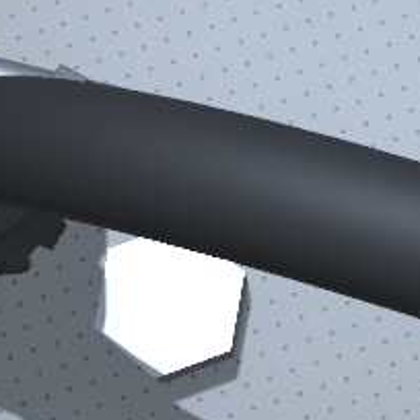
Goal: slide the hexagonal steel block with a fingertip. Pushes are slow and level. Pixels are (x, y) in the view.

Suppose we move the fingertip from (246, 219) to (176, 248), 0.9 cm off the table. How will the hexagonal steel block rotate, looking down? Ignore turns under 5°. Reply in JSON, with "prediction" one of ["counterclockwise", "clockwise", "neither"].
{"prediction": "counterclockwise"}
